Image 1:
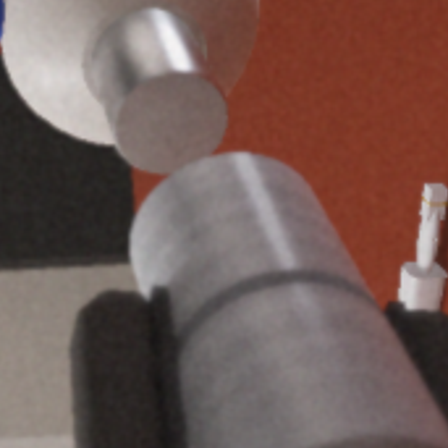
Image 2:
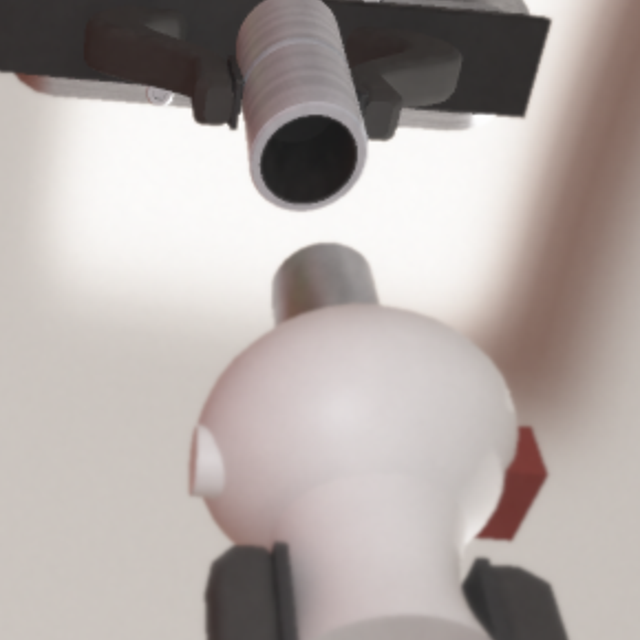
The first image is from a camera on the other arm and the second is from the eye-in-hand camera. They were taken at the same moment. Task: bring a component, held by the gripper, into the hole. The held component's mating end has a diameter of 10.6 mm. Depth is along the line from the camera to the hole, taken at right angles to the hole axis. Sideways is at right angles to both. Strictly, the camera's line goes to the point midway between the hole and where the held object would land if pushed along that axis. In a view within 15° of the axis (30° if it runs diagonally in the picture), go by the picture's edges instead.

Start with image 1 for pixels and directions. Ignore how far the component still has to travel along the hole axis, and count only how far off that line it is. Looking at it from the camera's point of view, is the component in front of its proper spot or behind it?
behind
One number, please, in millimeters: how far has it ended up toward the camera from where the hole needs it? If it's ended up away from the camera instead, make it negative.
-2 mm
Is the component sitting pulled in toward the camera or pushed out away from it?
Pushed out away from the camera, 2 mm.
